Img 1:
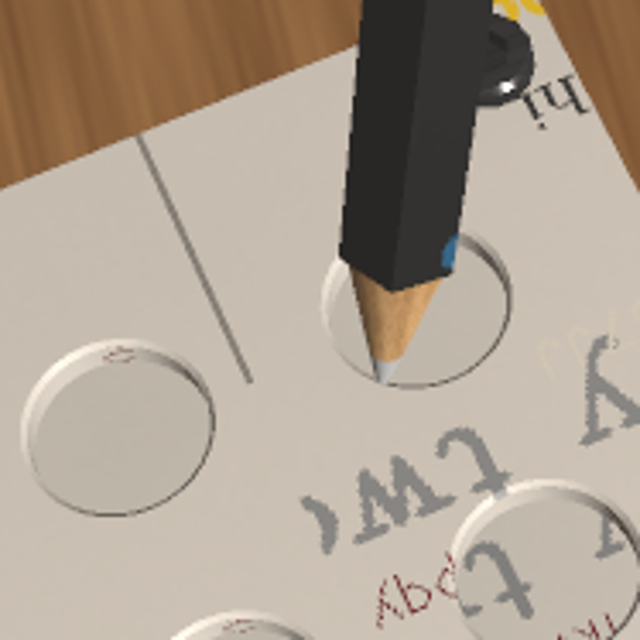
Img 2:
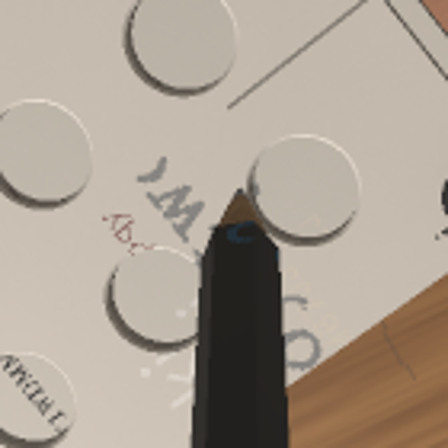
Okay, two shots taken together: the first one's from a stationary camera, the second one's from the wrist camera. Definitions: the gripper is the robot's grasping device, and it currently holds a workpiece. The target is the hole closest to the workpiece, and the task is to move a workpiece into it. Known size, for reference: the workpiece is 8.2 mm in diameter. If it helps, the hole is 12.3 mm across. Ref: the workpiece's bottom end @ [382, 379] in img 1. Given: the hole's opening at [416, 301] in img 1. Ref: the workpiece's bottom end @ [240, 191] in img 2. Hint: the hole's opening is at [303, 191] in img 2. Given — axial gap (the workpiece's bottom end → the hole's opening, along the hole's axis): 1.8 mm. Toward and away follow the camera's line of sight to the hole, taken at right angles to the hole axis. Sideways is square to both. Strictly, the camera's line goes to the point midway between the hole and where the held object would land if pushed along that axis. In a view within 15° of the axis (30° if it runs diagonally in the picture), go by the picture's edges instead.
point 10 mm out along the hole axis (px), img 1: [400, 233]
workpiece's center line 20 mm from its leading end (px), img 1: [403, 208]
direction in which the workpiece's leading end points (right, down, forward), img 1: [-0.17, 0.48, 0.86]
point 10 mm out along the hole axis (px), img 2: [291, 215]
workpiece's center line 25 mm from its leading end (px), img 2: [239, 290]
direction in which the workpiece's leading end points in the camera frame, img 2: [-0.01, -0.41, 0.91]
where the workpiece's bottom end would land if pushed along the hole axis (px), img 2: [242, 187]
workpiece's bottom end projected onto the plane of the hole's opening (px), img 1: [385, 390]
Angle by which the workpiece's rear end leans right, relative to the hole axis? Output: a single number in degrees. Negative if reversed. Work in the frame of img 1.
11.3
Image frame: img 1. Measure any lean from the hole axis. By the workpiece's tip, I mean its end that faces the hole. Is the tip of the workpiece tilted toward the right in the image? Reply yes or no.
no
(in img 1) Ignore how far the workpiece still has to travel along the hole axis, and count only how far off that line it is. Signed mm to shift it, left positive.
-3.5 mm
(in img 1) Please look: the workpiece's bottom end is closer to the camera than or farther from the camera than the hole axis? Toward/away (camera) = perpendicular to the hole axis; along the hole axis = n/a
closer
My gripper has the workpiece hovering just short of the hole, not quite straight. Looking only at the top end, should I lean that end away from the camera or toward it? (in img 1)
Toward the camera.
